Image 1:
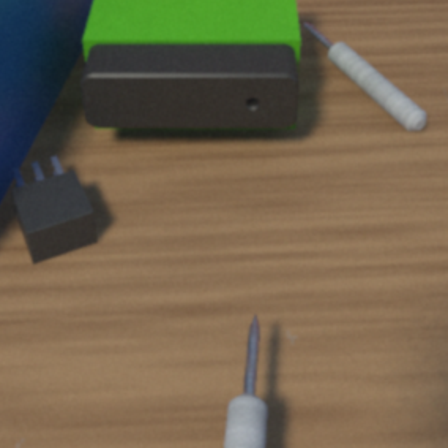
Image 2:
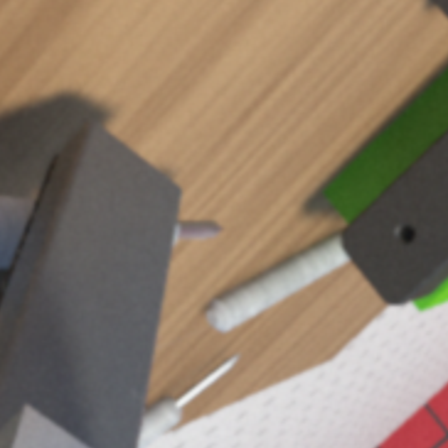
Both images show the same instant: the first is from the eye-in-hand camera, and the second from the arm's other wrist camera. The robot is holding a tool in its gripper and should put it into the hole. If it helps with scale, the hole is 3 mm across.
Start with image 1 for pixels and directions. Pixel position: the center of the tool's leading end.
(255, 314)

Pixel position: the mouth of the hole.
(252, 103)

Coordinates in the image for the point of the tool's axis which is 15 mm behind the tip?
(250, 379)

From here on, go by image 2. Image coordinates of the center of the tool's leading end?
(222, 228)

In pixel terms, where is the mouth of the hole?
(405, 233)

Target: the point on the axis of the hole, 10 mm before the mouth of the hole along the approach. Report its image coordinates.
(385, 237)

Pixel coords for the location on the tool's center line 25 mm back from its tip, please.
(136, 230)

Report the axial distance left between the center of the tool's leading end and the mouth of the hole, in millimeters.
62.0

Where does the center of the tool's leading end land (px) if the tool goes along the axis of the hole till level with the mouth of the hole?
(383, 205)

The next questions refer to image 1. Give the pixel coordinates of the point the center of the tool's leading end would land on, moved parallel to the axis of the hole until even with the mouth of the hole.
(251, 123)

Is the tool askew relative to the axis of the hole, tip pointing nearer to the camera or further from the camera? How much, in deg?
0°

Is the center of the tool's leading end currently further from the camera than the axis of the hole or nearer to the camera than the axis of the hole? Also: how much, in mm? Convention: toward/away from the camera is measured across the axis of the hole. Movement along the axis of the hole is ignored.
6.7 mm further

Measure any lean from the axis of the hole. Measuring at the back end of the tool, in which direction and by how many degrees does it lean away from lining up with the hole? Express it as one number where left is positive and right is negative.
+5°

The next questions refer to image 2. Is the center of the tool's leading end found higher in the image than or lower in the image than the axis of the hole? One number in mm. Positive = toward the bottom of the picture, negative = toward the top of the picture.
-5.9
